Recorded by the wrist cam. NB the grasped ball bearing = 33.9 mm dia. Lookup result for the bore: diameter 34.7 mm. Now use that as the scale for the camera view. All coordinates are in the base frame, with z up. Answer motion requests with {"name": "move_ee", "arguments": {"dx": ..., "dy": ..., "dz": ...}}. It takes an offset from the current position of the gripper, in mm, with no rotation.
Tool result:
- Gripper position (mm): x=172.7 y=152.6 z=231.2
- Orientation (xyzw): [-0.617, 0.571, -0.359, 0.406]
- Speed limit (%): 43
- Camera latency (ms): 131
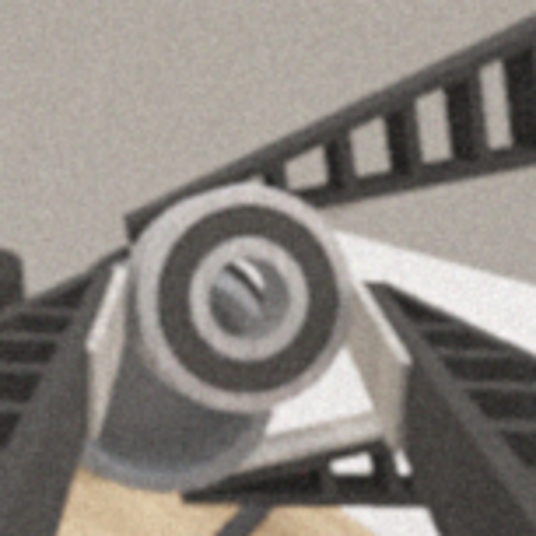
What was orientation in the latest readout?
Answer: [-0.617, 0.571, -0.359, 0.406]
